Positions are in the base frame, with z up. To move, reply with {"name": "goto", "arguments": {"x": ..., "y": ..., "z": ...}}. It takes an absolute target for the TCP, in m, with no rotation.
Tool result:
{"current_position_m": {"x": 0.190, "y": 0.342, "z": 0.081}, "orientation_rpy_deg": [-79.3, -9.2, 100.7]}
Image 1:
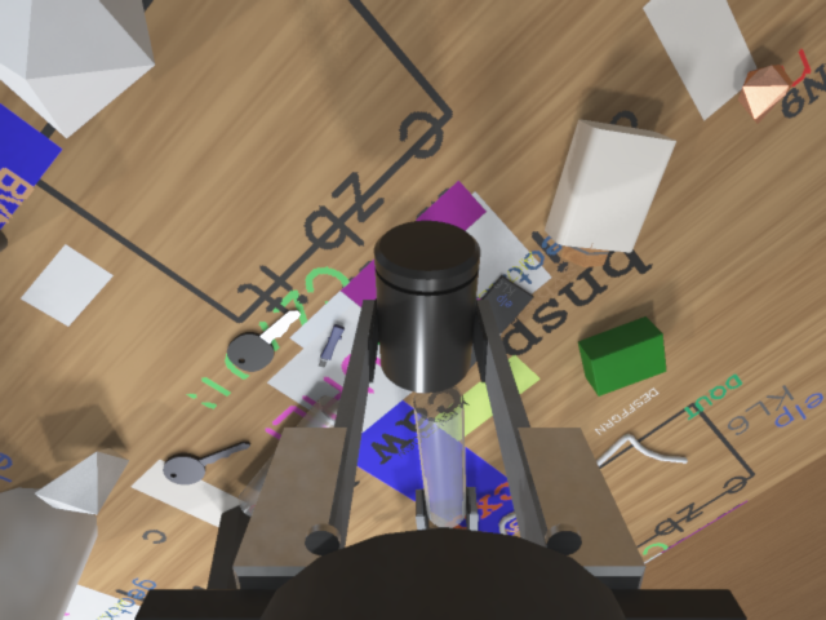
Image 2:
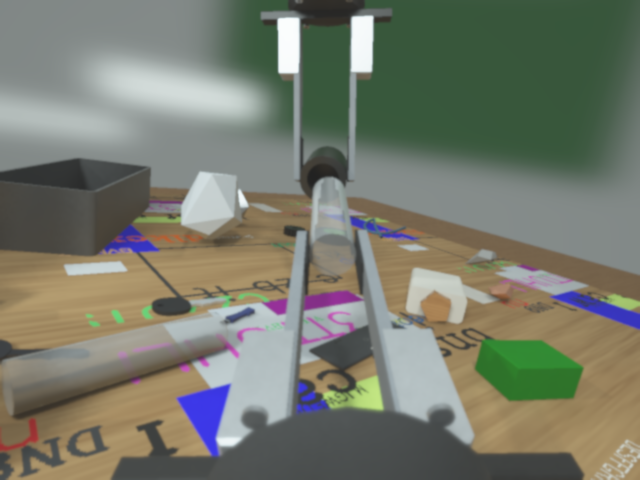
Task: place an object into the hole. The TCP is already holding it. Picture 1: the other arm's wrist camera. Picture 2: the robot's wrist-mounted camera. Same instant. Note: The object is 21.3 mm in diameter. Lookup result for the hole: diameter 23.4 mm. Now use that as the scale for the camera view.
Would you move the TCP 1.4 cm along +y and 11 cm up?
{"name": "goto", "arguments": {"x": 0.190, "y": 0.356, "z": 0.191}}
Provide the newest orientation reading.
[-79.3, -9.2, 100.7]
